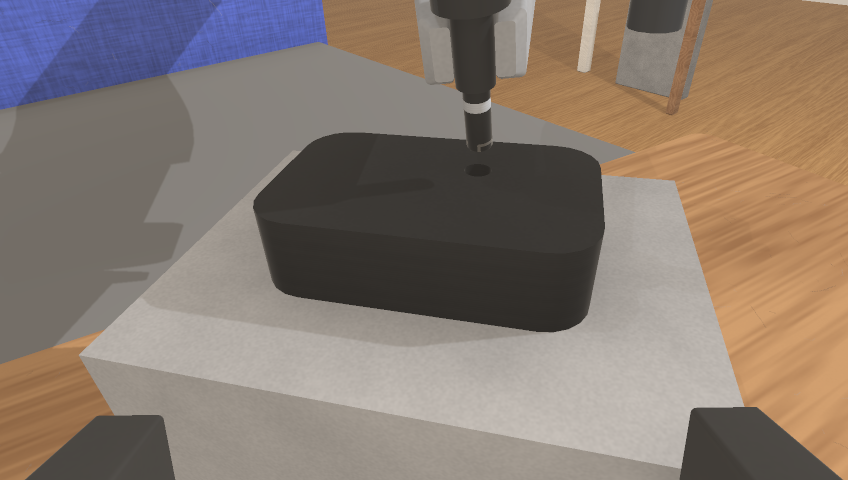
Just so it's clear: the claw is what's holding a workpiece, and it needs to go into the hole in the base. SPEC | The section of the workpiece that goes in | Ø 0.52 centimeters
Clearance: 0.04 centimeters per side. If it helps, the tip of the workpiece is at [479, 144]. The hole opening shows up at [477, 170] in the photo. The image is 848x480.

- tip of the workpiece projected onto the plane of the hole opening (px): [478, 179]
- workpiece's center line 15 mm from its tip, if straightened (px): [481, 69]
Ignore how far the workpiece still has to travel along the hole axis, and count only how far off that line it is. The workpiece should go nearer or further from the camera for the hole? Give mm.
Further, 4 mm.
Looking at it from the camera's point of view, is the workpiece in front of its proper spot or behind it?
front
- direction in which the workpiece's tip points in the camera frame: [0.13, 0.71, 0.70]
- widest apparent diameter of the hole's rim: 27 px
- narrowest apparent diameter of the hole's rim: 12 px
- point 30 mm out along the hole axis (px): [481, 23]
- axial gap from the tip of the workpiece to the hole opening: 8 mm
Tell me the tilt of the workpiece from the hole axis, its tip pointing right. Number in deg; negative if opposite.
+4
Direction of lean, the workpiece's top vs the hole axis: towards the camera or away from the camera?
towards
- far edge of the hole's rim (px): [477, 164]
